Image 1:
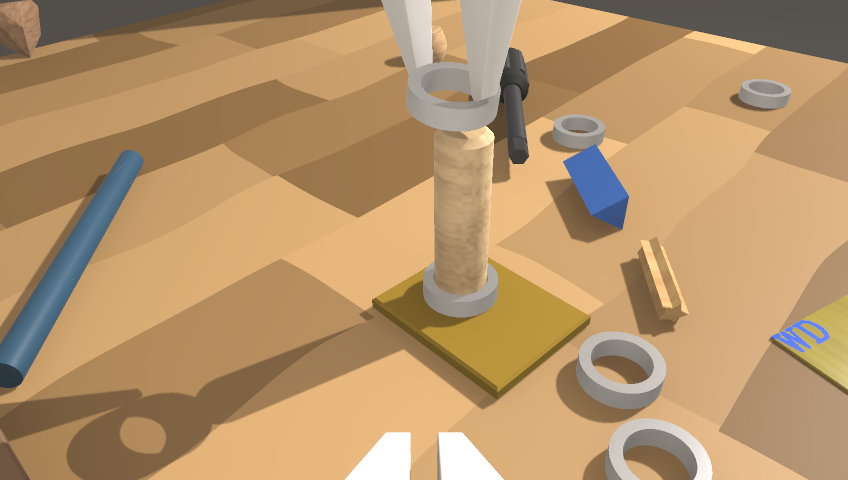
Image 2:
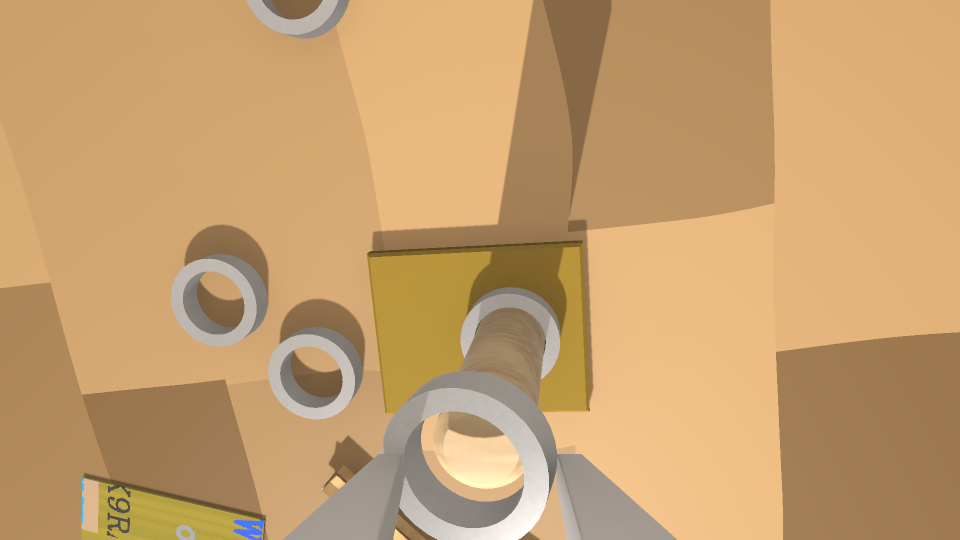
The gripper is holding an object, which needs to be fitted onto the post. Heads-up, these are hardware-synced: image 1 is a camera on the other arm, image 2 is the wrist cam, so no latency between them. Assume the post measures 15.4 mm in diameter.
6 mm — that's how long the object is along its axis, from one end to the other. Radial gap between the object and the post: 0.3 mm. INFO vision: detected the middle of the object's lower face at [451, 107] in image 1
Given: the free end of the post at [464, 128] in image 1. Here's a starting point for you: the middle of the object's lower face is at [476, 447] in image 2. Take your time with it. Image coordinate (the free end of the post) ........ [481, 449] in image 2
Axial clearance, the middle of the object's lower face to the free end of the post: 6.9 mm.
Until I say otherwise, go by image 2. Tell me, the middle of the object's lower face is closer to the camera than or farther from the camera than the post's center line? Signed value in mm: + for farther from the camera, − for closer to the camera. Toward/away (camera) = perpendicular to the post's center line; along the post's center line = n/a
-4.0
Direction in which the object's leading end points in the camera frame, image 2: [0.28, -0.21, 0.94]
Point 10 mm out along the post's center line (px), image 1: [465, 91]
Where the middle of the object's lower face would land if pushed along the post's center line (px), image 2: [482, 424]
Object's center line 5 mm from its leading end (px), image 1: [453, 88]
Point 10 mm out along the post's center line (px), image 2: [470, 487]
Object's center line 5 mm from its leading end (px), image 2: [464, 466]

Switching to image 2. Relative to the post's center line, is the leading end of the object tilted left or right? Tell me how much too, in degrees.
9 deg right
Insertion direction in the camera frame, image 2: [0.13, -0.22, 0.97]
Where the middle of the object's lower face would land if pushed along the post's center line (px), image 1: [451, 133]

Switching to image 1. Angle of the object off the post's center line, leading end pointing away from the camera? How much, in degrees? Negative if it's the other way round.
7

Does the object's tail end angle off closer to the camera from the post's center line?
Yes

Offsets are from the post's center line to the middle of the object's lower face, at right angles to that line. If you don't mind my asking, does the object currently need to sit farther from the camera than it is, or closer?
farther

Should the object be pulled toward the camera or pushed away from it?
pushed
